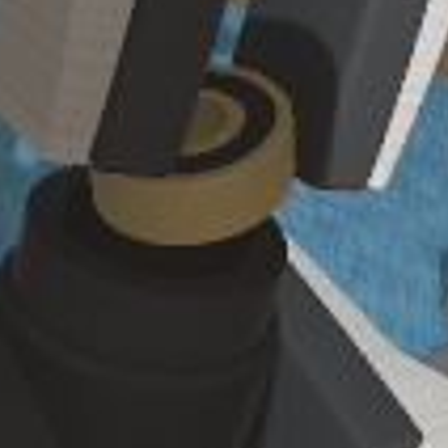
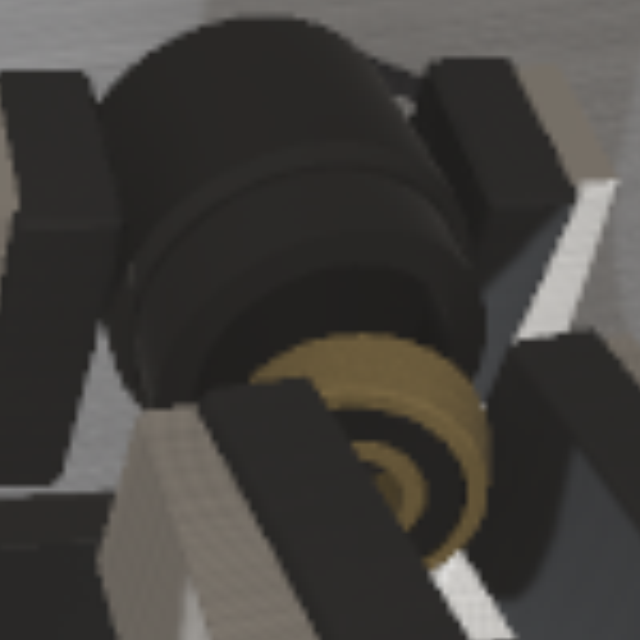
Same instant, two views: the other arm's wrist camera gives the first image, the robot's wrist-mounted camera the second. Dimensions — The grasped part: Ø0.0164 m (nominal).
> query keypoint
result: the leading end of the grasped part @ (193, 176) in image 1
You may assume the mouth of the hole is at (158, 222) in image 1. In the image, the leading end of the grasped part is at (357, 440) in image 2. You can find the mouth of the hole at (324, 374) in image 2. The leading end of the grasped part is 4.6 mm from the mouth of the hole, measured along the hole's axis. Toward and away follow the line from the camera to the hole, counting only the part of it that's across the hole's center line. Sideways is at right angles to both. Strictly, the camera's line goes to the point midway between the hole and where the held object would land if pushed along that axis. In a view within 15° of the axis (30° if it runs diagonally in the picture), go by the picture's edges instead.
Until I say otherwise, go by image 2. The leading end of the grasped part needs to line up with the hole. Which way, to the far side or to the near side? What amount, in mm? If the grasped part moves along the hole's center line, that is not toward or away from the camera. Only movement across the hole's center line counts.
Near side, 1.9 mm
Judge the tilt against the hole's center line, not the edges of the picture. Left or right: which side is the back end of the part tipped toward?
Left
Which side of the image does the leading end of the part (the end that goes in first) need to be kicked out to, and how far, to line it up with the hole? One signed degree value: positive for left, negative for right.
18°
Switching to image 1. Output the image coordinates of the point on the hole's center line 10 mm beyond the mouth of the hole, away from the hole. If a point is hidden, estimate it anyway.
(184, 103)
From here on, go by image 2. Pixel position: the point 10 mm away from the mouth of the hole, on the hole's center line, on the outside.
(370, 485)
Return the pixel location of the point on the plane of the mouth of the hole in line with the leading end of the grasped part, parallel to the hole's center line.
(337, 391)
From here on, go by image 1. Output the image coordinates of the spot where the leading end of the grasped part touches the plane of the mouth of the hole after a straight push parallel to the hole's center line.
(180, 229)
